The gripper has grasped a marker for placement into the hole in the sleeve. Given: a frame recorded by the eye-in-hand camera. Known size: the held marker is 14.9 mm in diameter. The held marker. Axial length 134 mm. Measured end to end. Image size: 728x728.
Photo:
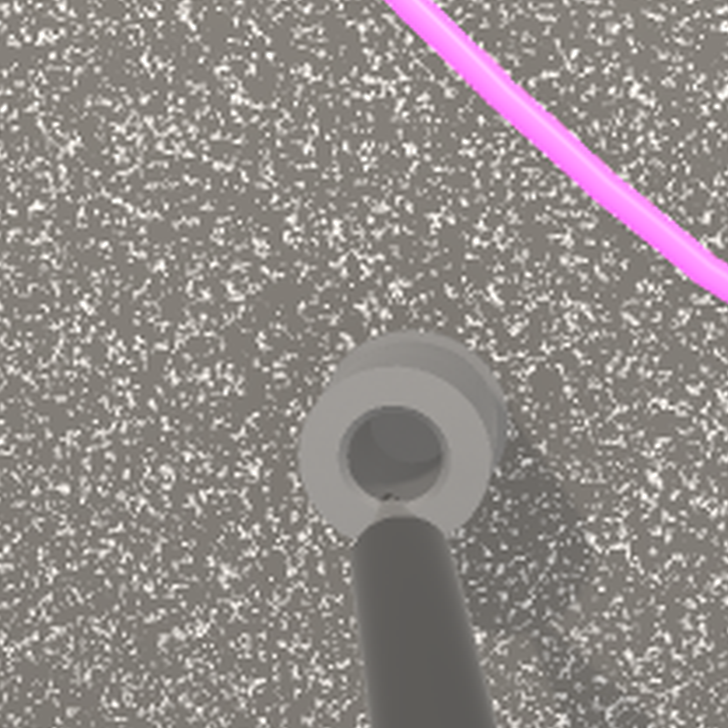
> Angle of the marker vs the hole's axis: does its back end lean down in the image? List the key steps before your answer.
Leading end at [388, 497]
50 mm back along its center line: [418, 651]
If it were straight, that would be at [348, 585]
The difference has a component of 66.5 px down in the image
At about 7.38 px/mm, that's 66.5 / 7.38 = 9.0 mm
Its back end leans asin(9.0 / 50) = 10° that way, so its leading end points up in the image
So: yes

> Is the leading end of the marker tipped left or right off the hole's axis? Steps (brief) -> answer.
Leading end at [388, 497]
50 mm back along its center line: [418, 651]
If it were straight, that would be at [348, 585]
The difference has a component of 69.7 px right
At about 7.9 px/mm, that's 69.7 / 7.9 = 8.8 mm
Its back end leans asin(8.8 / 50) = 10° that way, so its leading end points left
So: left

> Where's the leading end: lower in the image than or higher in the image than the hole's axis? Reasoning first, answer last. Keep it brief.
Leading end at [388, 497], hole at [394, 459]
Gap along the axis ≈ 8.1 mm
Pushed straight in, it lands at [393, 486]
Its miss has a component of 26.9 px down in the image
Scale that way ≈ 5.85 px/mm
Offset = 26.9 / 5.85 = 4.6 mm
So: lower

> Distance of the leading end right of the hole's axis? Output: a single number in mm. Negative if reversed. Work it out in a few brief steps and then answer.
Leading end at [388, 497], hole at [394, 459]
Gap along the axis ≈ 8.1 mm
Pushed straight in, it lands at [393, 486]
Its miss has a component of 0.3 px left
Scale that way ≈ 6.17 px/mm
Offset = 0.3 / 6.17 = 0.0 mm
So: 0.0
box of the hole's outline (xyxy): [346, 413, 442, 504]
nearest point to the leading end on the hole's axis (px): [389, 469]
